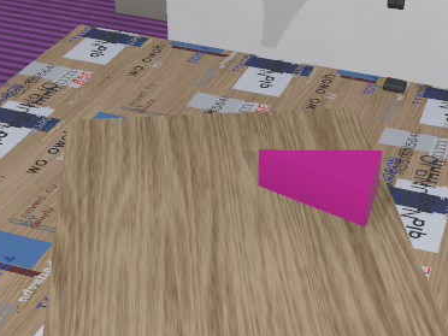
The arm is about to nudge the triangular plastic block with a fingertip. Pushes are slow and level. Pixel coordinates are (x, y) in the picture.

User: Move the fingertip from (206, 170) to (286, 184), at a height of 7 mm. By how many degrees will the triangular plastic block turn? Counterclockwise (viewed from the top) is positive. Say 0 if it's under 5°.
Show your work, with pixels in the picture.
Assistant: In the picture, it goes mostly right.
The center of mass is at (334, 181). Projected to the push's height, it's at (334, 192).
The push's line passes through the center of mass.
Pushing right, through the center of mass, slides it with almost no turn.
Answer: 0
